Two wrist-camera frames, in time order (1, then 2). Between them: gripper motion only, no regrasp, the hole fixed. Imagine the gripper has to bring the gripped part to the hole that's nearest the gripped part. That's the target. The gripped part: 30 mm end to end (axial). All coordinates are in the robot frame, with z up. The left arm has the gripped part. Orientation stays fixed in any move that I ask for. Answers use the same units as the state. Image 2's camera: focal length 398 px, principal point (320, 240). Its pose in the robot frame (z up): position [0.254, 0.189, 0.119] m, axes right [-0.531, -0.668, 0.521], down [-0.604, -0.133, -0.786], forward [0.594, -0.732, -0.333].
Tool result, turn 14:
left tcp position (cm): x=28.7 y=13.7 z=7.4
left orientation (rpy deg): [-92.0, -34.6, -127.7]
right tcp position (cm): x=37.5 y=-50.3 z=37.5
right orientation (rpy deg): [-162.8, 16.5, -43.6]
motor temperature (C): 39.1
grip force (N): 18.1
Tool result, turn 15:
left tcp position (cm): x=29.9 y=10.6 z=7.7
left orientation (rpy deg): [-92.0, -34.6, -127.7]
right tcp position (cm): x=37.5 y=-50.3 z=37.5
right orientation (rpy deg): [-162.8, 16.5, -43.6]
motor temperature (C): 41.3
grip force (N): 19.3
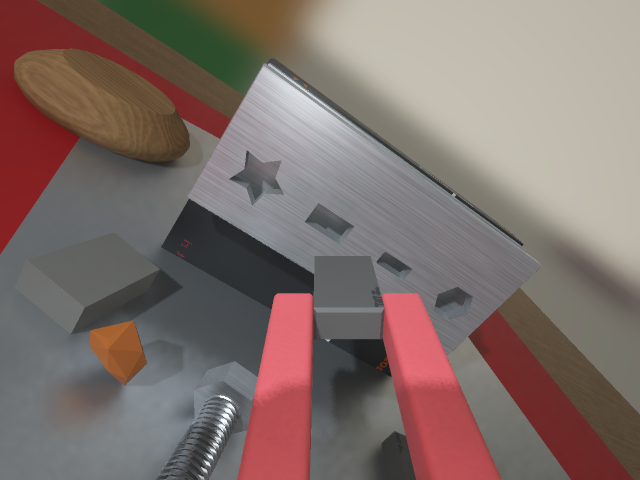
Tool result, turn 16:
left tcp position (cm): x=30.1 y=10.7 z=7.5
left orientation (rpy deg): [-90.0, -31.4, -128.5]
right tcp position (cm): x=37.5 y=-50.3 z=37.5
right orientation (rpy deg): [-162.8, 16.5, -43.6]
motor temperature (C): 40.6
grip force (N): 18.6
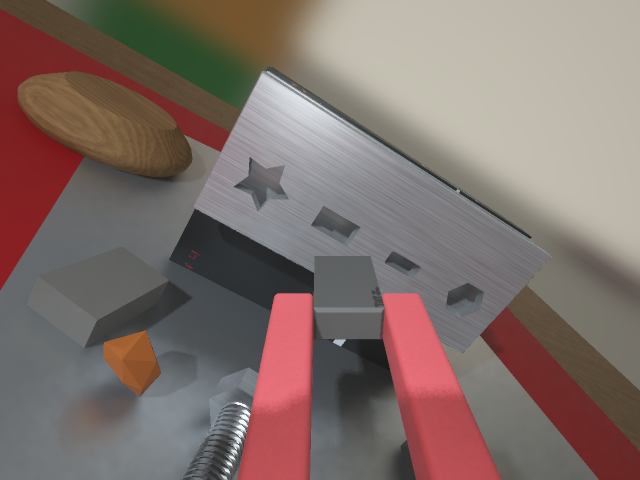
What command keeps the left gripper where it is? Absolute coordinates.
x=30.1 y=10.7 z=7.5
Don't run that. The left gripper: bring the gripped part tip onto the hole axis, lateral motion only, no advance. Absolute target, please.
x=30.1 y=10.7 z=7.4
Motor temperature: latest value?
40.6 C
